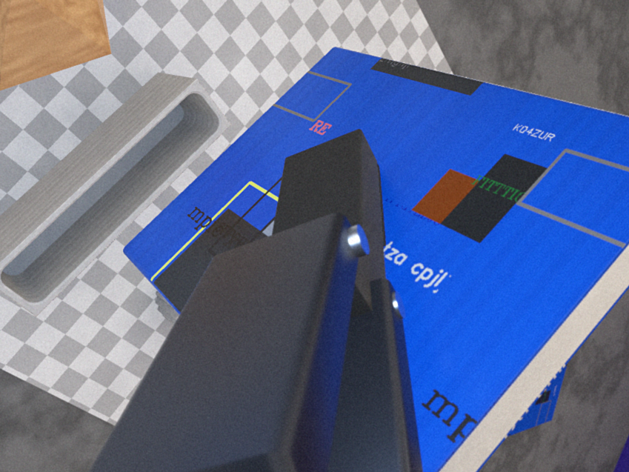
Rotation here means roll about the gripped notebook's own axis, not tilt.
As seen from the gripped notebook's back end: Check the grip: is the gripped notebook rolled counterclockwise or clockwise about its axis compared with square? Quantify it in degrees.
5 degrees counterclockwise
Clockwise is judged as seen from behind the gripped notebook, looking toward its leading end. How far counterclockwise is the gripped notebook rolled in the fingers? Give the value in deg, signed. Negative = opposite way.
5
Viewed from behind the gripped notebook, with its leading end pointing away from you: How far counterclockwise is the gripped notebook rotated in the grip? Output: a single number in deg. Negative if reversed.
5
